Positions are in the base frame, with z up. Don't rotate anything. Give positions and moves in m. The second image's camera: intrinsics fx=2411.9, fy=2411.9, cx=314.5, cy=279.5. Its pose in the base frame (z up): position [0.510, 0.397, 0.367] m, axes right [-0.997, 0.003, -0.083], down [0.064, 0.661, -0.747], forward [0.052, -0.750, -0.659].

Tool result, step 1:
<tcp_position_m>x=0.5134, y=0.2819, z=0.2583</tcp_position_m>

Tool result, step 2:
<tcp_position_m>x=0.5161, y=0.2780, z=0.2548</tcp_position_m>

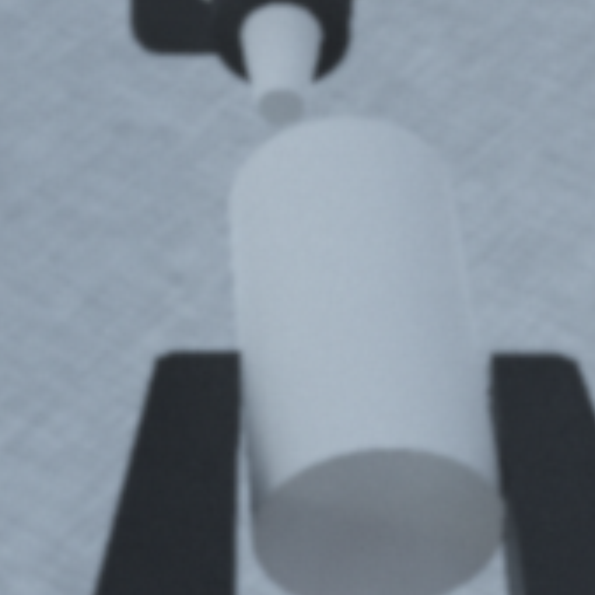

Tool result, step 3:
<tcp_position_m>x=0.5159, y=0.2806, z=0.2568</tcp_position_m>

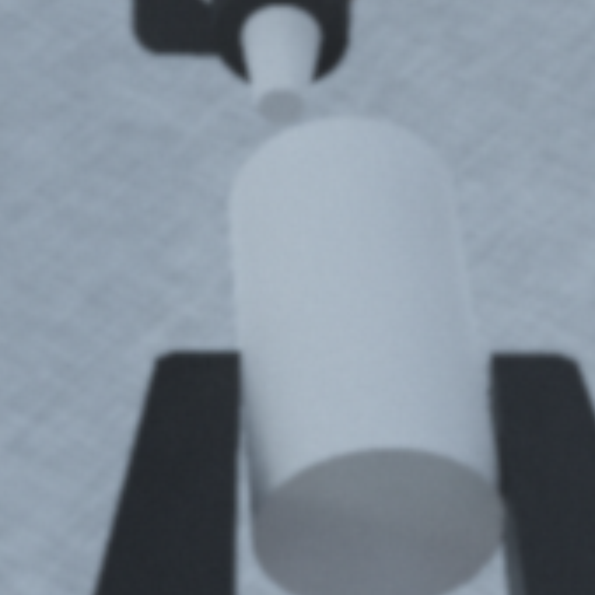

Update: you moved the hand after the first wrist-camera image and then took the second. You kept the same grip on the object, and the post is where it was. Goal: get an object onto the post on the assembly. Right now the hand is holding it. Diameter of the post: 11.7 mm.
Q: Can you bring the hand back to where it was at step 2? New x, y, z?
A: x=0.5161, y=0.2780, z=0.2548
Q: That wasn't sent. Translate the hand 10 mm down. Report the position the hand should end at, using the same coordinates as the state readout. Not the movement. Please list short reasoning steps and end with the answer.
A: Now at x=0.5159, y=0.2806, z=0.2568
Move by x=0.0000, y=0.0000, z=-0.0100
x: 0.5159 + 0.0000 = 0.5159
y: 0.2806 + 0.0000 = 0.2806
z: 0.2568 - 0.0100 = 0.2468
Final answer: x=0.5159, y=0.2806, z=0.2468
